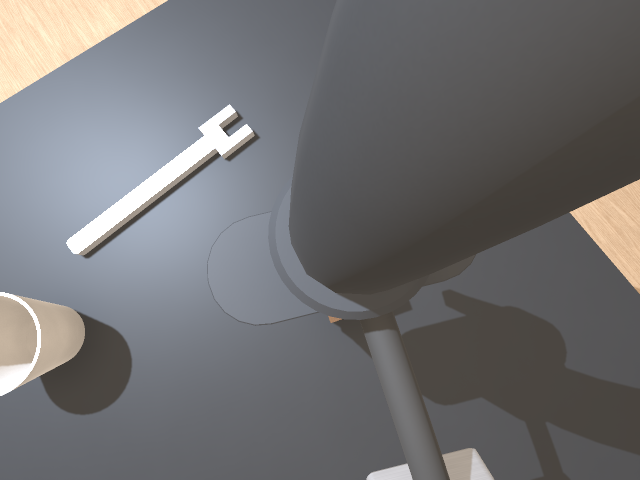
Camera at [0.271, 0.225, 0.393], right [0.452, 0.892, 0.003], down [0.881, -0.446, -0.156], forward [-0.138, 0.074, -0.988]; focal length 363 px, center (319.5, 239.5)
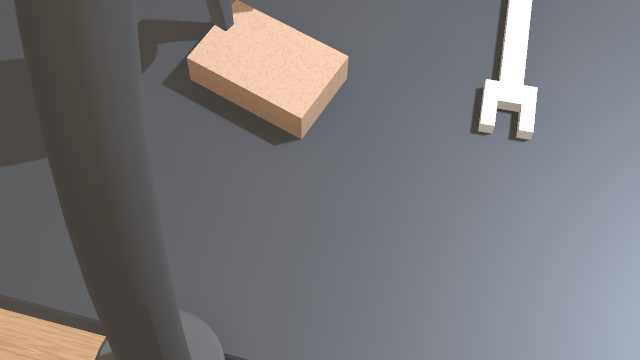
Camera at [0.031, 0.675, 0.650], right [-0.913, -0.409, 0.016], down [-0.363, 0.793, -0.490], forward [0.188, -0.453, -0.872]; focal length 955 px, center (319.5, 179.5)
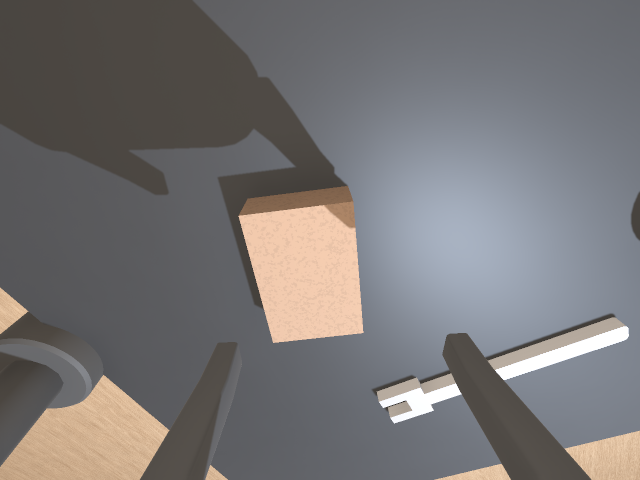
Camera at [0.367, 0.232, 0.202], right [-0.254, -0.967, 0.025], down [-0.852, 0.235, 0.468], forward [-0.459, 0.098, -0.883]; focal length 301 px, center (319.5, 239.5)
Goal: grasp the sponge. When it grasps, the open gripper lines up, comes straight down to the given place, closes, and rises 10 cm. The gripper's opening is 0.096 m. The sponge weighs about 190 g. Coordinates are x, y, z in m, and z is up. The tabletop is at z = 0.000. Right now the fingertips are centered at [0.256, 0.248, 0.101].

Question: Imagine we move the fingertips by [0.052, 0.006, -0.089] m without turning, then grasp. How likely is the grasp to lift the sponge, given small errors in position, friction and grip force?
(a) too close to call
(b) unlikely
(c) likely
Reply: b

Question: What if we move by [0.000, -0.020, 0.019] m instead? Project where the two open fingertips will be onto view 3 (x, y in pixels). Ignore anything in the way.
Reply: [277, 381] and [512, 372]

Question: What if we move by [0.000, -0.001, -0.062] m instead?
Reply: [262, 276] and [409, 271]
